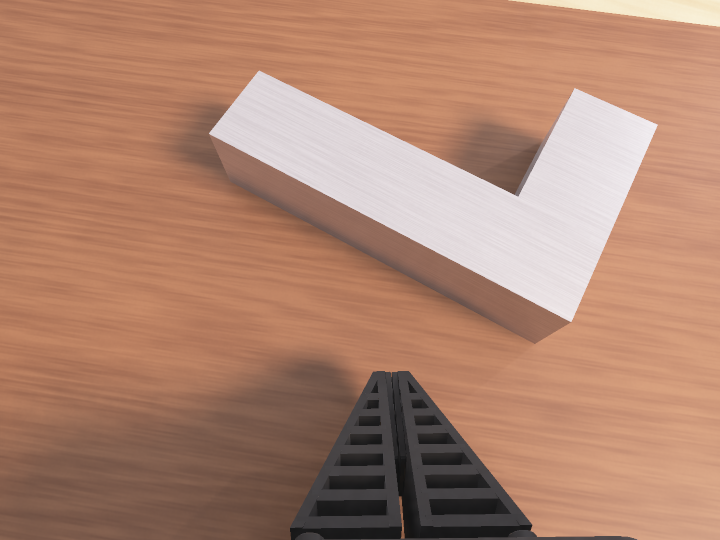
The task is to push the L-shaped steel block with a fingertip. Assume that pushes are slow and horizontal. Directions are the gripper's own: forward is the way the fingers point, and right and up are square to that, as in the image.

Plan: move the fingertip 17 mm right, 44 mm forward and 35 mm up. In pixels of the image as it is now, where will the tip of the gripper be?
(438, 202)

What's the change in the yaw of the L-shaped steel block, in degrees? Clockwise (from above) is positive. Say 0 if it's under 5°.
0

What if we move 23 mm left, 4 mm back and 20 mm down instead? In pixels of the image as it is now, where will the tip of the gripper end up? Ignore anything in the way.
(306, 451)

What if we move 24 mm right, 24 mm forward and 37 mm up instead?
(478, 228)

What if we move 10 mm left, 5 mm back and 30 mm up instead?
(353, 311)

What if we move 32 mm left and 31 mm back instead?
(252, 498)
